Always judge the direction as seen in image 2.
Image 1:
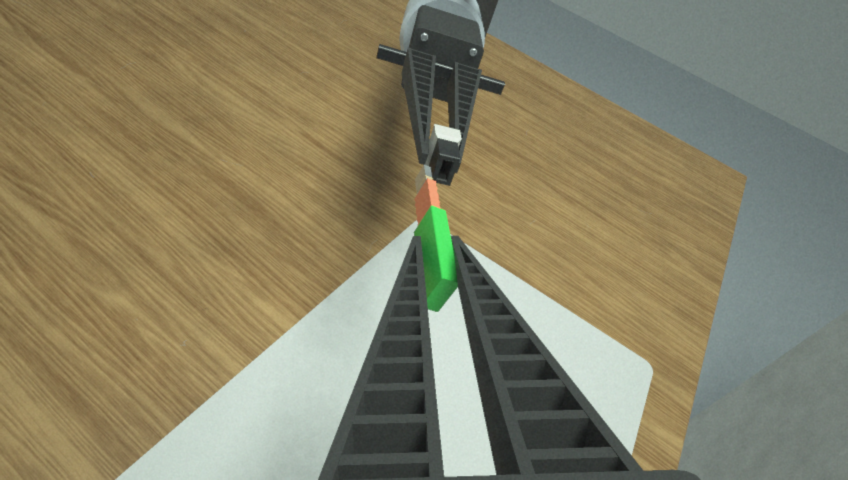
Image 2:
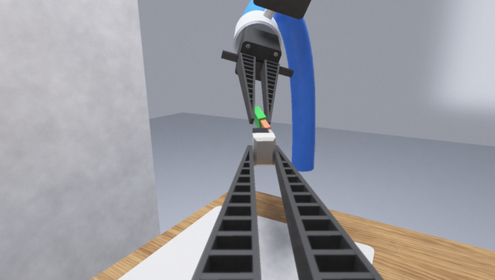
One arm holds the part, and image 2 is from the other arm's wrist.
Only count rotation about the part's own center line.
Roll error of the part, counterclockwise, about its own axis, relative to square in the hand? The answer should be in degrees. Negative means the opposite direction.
27
